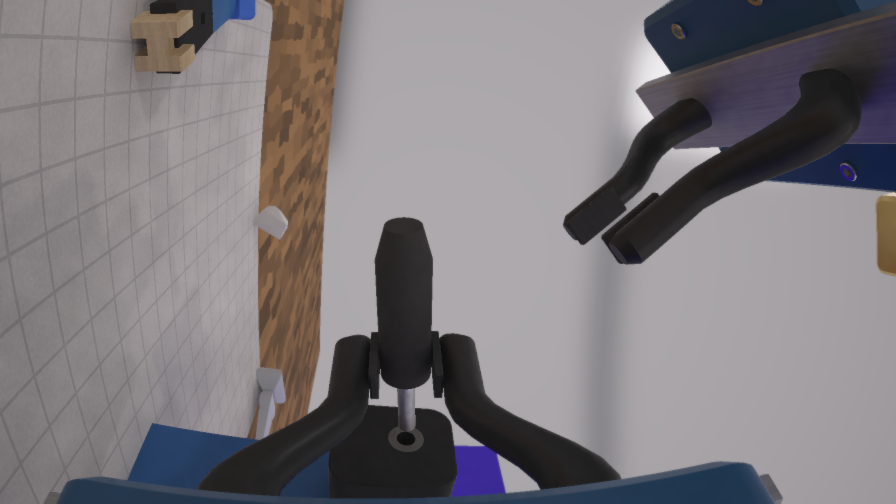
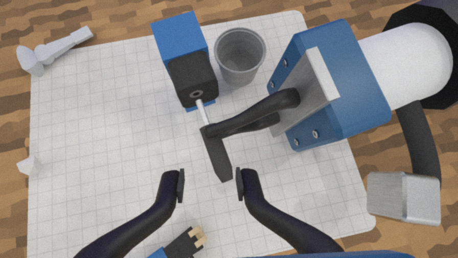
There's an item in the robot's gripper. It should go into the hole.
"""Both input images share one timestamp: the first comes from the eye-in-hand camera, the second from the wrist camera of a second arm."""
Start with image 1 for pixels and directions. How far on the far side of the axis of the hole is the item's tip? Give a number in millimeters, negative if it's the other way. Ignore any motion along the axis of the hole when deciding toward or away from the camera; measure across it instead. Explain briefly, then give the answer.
Image 1: tip at [407, 427], hole at [406, 438]
Image 2: tip at [198, 99], hole at [196, 93]
Let g be the gap along the axis, d the offset away from image 1's camera, and s the offset to the right in image 1
s ≈ -0.2 mm
In image 1 it looks 2.8 mm out along the axis: 0.66 g + 0.75 d = 2.8
In image 2 it looks 3.8 mm out along the axis: 0.9 g - 0.07 d - 0.43 s = 3.8
Solving: g = 4.1 mm, d = 0.1 mm
Answer: 0.1
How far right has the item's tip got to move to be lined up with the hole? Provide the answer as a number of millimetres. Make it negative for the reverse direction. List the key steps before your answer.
Tip at [407, 427], hole at [406, 438]
Gap along the axis ≈ 4.2 mm
Pushed straight in, it lands at [405, 438]
Its miss has a component of 0.7 px left
Scale that way ≈ 4.08 px/mm
Offset = 0.7 / 4.08 = 0.2 mm
Answer: 0.2
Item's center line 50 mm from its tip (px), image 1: [403, 240]
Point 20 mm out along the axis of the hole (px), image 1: [415, 379]
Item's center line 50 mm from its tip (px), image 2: [225, 176]
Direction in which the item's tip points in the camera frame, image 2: [-0.35, -0.92, 0.15]
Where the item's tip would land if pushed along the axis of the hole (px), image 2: [196, 94]
